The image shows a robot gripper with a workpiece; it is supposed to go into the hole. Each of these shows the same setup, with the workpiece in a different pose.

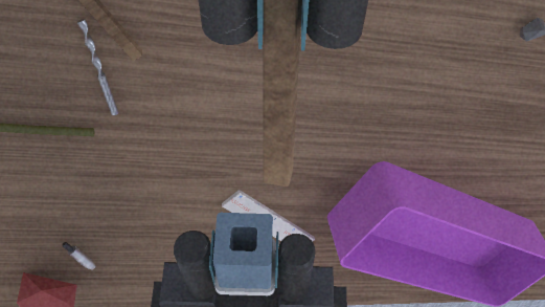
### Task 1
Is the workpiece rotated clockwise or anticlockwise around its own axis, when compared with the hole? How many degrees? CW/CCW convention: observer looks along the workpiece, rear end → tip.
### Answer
Clockwise, 10°
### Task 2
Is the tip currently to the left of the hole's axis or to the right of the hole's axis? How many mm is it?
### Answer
Right, 12 mm
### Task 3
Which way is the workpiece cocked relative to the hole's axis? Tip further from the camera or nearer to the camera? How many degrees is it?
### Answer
Nearer, 14°

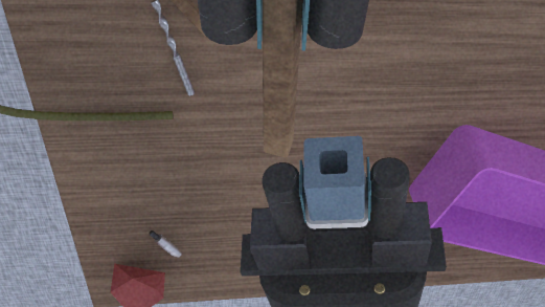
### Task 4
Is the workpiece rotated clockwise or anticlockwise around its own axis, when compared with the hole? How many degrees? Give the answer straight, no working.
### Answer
Clockwise, 14°
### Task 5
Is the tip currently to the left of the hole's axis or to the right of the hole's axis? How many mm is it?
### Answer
Left, 17 mm
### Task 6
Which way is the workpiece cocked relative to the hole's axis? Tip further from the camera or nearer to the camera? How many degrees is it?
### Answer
Further, 2°

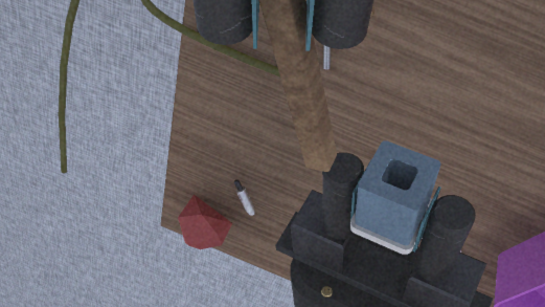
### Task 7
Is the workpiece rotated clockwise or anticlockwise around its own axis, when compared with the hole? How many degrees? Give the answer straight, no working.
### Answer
Anticlockwise, 5°
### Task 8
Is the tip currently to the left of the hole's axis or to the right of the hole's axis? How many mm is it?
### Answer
Left, 25 mm
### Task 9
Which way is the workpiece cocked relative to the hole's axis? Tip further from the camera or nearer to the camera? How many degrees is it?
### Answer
Nearer, 3°

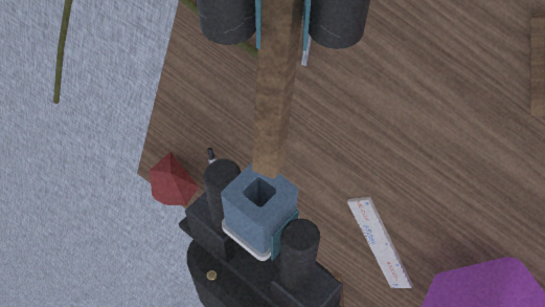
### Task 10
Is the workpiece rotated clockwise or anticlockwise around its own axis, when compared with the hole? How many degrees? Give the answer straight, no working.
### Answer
Anticlockwise, 16°
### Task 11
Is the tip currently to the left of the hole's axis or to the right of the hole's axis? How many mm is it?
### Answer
Right, 3 mm
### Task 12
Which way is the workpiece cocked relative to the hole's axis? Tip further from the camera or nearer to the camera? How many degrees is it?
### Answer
Nearer, 10°

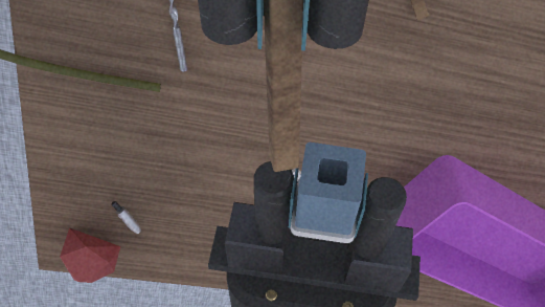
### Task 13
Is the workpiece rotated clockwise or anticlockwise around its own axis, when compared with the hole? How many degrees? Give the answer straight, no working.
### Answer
Anticlockwise, 21°
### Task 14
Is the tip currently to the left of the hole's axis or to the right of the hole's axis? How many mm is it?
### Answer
Left, 16 mm
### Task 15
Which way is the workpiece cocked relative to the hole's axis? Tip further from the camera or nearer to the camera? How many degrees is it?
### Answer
Nearer, 6°

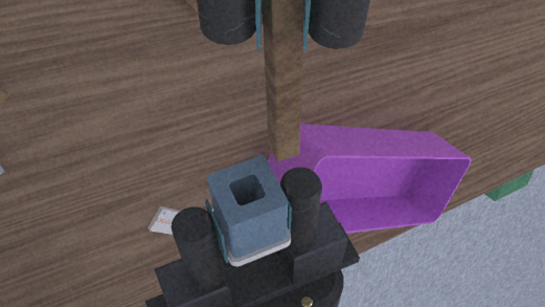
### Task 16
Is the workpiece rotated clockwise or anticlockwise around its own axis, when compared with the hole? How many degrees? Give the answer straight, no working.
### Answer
Clockwise, 4°
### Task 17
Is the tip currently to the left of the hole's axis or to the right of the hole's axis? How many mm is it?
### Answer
Right, 12 mm
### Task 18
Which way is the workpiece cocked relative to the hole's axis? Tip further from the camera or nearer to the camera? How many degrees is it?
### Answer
0°

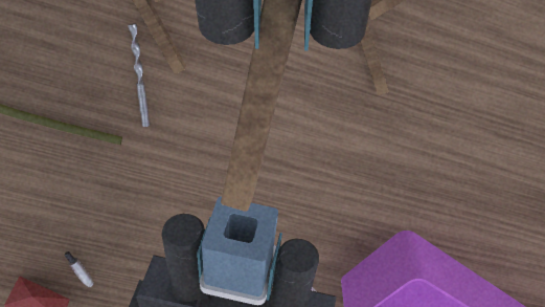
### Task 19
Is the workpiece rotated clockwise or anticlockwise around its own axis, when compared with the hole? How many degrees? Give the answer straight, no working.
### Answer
Clockwise, 1°
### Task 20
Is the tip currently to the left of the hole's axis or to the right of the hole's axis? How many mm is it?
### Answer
Left, 2 mm
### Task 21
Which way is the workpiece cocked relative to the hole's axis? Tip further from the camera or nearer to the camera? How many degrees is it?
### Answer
Nearer, 21°

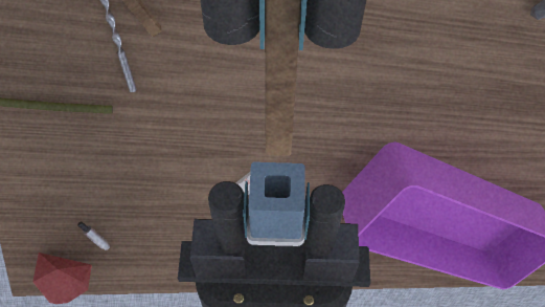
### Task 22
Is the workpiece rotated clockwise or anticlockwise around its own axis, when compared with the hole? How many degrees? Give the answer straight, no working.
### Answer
0°
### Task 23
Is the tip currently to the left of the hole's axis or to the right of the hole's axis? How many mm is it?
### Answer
0 mm
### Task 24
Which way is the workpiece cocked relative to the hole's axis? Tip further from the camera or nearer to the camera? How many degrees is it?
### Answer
0°
